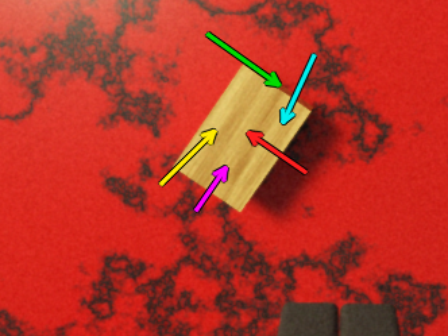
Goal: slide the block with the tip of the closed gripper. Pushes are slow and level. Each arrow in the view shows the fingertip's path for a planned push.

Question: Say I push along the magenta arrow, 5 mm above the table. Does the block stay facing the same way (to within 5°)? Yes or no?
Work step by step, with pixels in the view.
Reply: The push goes from (196, 210) to (225, 168).
In the view, it goes mostly up.
The center of mass is at (246, 135).
The push's line passes through the center of mass.
Pushing up, through the center of mass, slides it with almost no turn.
Answer: Yes
